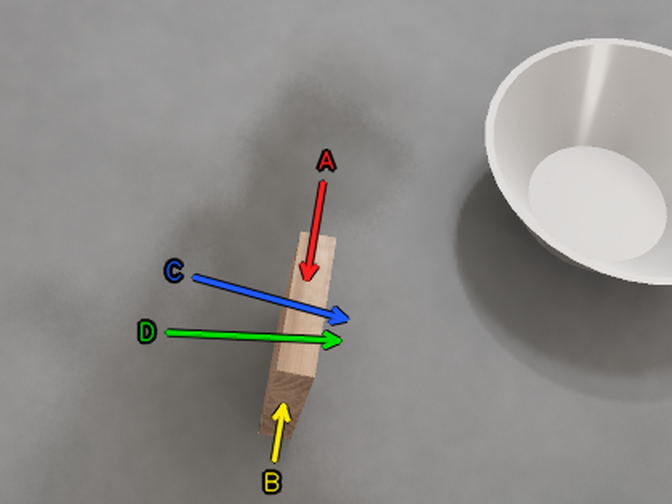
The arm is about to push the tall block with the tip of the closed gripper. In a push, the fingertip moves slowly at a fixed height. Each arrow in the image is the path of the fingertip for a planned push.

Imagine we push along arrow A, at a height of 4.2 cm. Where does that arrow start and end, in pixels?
From (322, 183) to (306, 278)

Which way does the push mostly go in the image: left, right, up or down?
down

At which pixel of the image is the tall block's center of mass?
(295, 341)

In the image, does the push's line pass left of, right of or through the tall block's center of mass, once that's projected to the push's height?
Through it

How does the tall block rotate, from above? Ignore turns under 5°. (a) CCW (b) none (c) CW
b
